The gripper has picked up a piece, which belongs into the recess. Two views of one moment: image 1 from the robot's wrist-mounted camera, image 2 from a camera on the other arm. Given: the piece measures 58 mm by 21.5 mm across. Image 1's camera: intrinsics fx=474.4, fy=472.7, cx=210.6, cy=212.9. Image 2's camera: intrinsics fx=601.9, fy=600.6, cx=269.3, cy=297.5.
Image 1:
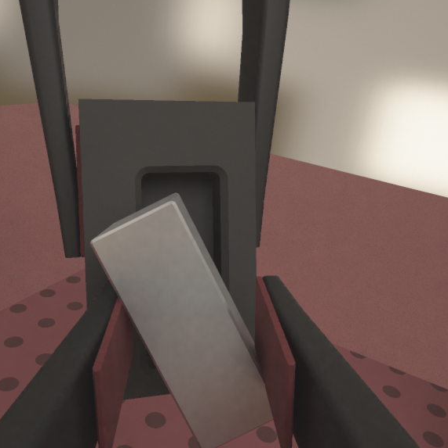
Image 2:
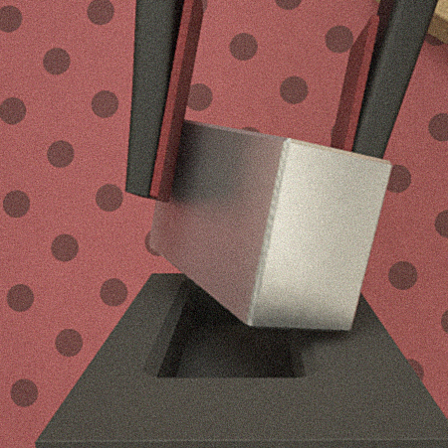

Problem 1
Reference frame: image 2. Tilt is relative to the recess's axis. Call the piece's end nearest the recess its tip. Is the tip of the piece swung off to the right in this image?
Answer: No.
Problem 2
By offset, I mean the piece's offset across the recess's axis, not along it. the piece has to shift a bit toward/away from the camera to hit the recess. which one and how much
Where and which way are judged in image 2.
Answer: toward, 5.9 mm
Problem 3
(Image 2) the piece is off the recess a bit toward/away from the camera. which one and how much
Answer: away, 5.9 mm
